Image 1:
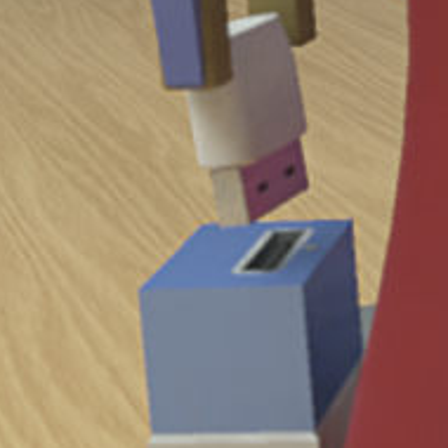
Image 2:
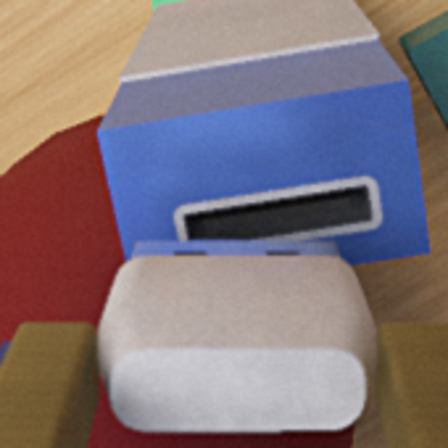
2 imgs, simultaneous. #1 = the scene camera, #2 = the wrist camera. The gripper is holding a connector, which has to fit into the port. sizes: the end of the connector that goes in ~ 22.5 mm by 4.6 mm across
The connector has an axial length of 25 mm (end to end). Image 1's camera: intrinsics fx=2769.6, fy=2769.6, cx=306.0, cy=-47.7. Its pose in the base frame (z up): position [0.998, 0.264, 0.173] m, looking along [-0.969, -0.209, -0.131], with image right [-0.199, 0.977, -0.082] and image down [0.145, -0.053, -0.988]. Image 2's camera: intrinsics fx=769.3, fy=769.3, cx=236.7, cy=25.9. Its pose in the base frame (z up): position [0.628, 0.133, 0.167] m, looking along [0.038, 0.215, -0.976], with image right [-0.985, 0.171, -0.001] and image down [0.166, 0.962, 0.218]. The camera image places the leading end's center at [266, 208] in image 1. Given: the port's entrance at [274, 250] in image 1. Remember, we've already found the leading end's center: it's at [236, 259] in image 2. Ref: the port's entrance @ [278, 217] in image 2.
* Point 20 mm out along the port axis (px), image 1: [262, 110]
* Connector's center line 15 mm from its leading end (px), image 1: [246, 101]
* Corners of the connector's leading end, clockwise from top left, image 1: [219, 229], [281, 191], [311, 188], [250, 225]
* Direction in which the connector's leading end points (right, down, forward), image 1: [0.18, 0.98, 0.08]
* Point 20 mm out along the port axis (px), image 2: [288, 313]
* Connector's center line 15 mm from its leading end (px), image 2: [237, 326]
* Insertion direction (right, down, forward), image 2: [0.00, -0.22, 0.98]
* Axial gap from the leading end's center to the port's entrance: 7 mm
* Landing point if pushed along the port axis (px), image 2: [236, 229]
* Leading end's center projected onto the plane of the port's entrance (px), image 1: [270, 259]
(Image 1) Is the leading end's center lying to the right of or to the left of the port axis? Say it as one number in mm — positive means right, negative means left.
-1
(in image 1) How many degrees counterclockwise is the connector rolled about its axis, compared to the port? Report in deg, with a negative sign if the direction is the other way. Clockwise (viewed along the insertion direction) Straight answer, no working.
-9.8
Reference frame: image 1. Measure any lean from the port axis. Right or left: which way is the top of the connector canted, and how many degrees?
Left, 5.6 degrees
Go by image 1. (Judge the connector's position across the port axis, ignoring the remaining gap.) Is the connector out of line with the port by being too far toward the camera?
Yes
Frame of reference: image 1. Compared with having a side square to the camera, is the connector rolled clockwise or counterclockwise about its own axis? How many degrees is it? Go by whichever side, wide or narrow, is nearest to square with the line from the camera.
24.4° clockwise
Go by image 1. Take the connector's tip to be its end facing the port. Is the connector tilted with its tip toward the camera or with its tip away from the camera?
It's tilted 2.9° with its tip toward the camera.
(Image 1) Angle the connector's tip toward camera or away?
away
